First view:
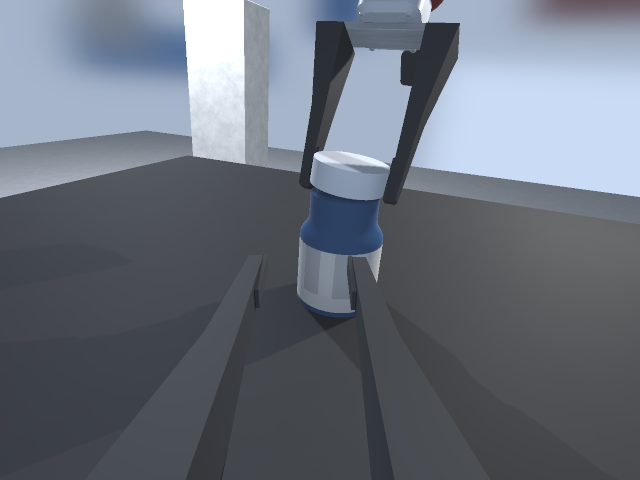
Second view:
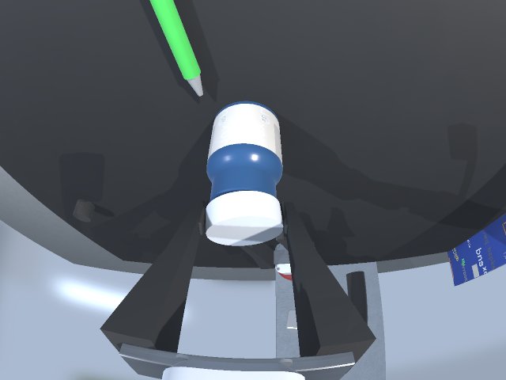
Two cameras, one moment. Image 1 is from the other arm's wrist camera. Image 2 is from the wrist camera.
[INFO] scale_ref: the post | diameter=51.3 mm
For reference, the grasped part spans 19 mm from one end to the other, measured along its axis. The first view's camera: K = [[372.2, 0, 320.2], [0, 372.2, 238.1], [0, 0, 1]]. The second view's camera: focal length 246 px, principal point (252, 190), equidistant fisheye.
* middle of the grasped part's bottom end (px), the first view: (347, 186)
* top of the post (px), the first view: (345, 192)
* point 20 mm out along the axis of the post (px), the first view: (348, 165)
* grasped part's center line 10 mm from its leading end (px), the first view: (349, 173)
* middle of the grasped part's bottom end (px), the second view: (243, 210)
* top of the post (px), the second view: (243, 206)
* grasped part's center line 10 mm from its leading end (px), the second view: (244, 222)
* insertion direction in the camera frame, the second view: [0.01, -0.85, 0.53]
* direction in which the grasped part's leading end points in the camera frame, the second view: [-0.09, -0.85, 0.52]
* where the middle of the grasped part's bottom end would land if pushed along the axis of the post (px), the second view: (243, 205)
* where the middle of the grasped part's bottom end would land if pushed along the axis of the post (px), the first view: (346, 191)

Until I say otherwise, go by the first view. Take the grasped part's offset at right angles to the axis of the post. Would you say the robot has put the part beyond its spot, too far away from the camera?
Yes

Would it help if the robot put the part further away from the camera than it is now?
No
